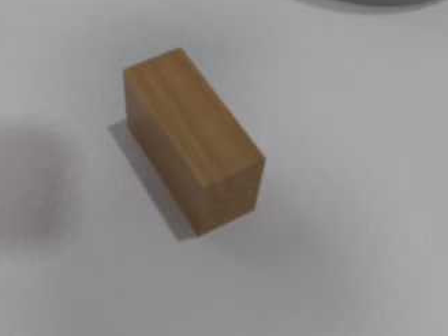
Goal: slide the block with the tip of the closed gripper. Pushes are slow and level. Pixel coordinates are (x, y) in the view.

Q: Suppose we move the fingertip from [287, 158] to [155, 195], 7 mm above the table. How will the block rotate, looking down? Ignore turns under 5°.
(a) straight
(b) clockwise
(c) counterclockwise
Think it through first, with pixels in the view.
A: In the view, it goes mostly left.
The center of mass is at [189, 140]. Projected to the push's height, it's at [188, 153].
The push's line passes below the center of mass.
Pushing left, below the center of mass, turns it clockwise.
Answer: b
